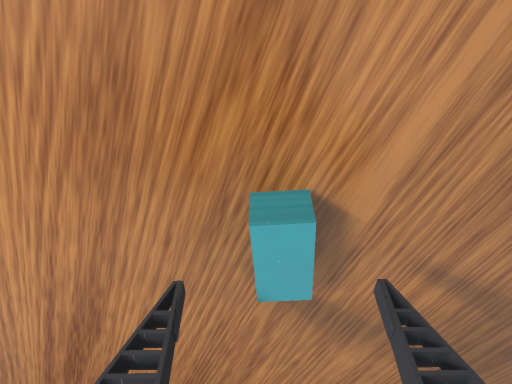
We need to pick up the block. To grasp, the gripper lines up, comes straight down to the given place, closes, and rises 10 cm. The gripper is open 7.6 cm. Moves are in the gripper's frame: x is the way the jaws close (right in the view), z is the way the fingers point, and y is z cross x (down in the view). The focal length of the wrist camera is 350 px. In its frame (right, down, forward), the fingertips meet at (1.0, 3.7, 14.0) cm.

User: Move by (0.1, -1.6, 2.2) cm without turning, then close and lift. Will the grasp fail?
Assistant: No.
